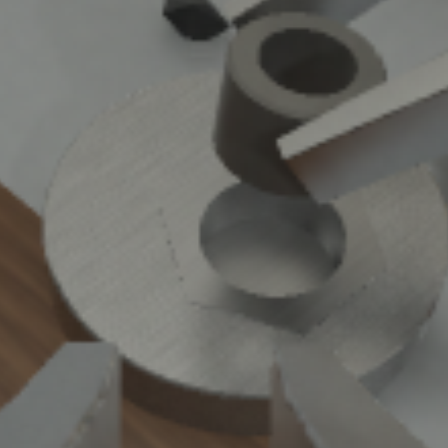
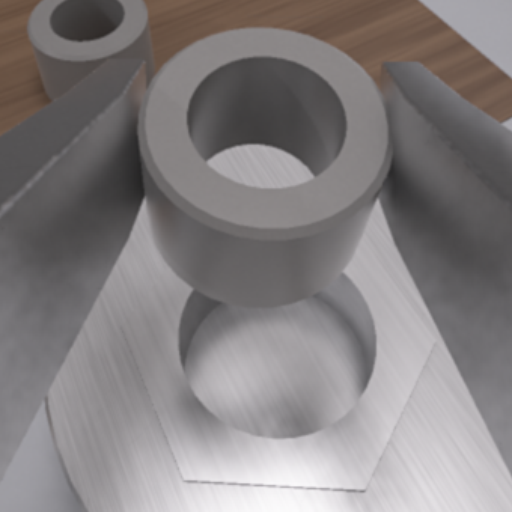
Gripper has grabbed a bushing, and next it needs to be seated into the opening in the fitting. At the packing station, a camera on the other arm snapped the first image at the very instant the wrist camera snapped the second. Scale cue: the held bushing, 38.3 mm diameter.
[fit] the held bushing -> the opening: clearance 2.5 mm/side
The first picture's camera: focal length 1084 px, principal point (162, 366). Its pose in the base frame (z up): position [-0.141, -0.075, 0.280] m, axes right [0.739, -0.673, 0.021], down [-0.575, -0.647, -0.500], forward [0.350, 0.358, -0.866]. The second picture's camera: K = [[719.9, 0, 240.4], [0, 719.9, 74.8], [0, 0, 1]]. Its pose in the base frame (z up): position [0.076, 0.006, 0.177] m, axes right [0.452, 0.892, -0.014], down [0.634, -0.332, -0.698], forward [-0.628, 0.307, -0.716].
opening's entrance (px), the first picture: (272, 235)
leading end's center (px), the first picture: (286, 142)
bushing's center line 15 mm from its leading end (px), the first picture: (298, 96)
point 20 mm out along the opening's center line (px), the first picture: (280, 191)
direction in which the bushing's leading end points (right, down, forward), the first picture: [-0.10, 0.57, 0.81]
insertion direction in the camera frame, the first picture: [-0.02, 0.50, 0.87]
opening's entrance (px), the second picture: (276, 333)
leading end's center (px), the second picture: (255, 201)
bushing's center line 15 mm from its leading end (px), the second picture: (261, 156)
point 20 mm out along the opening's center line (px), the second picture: (279, 289)
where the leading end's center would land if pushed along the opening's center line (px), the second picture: (255, 320)
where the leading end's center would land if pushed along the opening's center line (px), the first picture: (267, 249)
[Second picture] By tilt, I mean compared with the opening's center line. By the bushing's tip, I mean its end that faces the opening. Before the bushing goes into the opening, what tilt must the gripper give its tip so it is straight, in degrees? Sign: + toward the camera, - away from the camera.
+5.6°
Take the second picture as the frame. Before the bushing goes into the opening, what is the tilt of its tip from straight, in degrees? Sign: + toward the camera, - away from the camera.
-5.6°
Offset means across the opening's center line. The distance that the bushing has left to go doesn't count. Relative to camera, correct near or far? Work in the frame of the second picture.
Near
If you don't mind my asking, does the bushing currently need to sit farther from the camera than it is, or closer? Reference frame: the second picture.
closer
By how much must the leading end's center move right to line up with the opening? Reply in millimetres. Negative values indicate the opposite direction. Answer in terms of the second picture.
4.7
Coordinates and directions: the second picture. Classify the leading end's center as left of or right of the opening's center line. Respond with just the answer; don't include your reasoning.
left
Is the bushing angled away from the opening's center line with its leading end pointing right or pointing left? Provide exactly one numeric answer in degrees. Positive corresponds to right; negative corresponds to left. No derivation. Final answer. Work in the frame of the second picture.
-3.9
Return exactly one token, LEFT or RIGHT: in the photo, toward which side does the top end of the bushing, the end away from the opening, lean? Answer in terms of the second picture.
RIGHT
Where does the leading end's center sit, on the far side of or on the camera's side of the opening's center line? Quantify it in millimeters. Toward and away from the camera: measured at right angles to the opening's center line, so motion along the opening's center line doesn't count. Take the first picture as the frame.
5.5 mm to the camera's side
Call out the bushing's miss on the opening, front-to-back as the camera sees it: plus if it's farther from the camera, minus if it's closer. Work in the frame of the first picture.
-5.5 mm
